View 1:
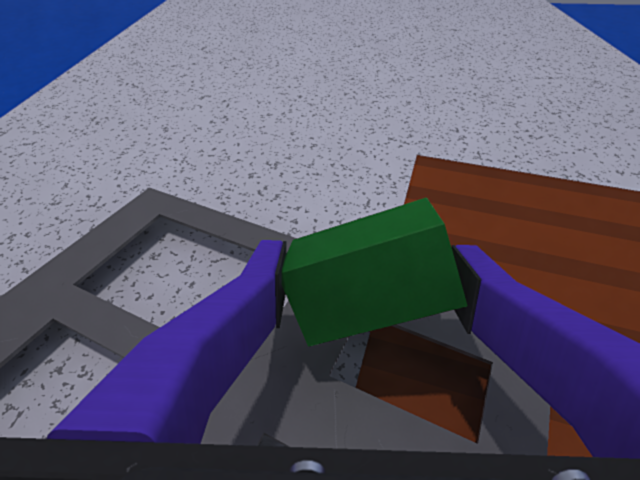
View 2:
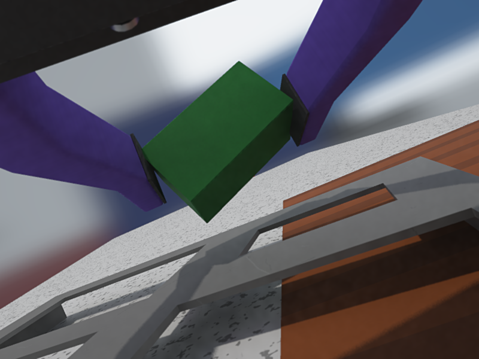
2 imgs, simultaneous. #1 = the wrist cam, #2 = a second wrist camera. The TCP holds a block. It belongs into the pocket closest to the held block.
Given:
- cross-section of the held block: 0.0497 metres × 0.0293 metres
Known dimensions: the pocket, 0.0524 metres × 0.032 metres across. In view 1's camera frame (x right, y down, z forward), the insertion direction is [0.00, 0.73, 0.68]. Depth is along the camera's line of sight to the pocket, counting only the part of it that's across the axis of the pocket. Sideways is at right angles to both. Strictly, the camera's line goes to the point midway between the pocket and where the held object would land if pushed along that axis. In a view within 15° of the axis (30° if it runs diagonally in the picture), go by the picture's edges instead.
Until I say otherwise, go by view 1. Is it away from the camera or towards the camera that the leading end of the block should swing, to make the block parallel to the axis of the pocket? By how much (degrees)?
Away, 17°
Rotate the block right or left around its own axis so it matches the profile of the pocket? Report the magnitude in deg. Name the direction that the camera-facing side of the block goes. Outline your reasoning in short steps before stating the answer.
Across its leading end, its midline runs from (314, 322) to (454, 284)
Matched to the pocket, that would run from (322, 306) to (455, 302)
So it's rolled about 25° right
Final answer: Left, 25°
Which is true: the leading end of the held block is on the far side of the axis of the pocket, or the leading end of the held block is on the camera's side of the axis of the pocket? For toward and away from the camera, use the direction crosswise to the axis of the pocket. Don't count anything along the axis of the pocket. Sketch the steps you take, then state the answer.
View 1: leading end at (381, 304), pocket at (411, 368)
View 2: leading end at (248, 166), pocket at (315, 217)
Let g be the gap along the axis, d the offset away from view 1's camera, and s the offset to the right in view 1
s ≈ -15.4 mm
In view 1 it looks 15.9 mm out along the axis: 0.52 g + 0.85 d + 0.08 s = 15.9
In view 2 it looks 26.4 mm out along the axis: 0.98 g + 0.21 d - 0.01 s = 26.4
Solving: g = 25.9 mm, d = 4.3 mm
Final answer: Far side
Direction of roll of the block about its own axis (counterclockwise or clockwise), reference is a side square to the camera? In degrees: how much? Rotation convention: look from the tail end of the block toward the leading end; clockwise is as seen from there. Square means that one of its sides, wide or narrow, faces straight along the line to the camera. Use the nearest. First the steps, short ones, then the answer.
Across its leading end, its midline runs from (314, 322) to (454, 284)
Square to the camera, that would run from (313, 326) to (452, 281)
So it's rolled about 6° clockwise
Final answer: Clockwise, 6°
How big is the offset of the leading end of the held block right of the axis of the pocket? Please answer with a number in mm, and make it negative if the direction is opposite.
-15.4
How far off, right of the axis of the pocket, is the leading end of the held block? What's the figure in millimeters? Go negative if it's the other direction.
-15.4
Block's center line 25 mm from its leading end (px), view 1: (358, 238)
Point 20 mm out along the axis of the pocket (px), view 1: (422, 338)
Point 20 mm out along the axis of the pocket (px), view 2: (292, 165)
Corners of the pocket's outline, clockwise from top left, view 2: (257, 229), (383, 182), (397, 199), (238, 256)
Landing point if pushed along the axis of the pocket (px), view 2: (275, 230)
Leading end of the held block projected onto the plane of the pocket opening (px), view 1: (373, 346)
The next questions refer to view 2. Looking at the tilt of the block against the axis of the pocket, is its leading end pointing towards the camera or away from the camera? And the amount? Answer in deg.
Towards, 19°
